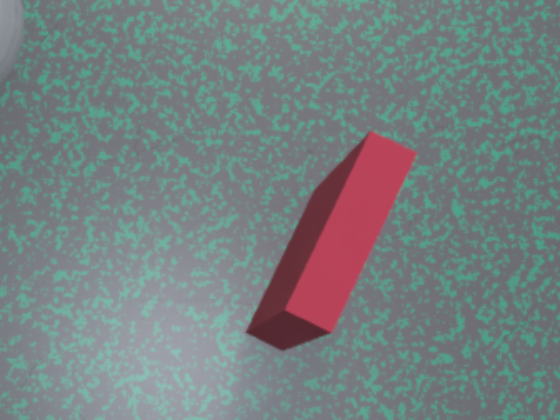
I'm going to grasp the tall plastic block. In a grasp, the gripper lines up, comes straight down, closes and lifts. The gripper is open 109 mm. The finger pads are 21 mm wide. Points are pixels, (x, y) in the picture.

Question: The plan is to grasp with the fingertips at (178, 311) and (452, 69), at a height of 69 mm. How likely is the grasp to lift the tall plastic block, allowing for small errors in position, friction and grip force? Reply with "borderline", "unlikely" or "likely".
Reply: borderline
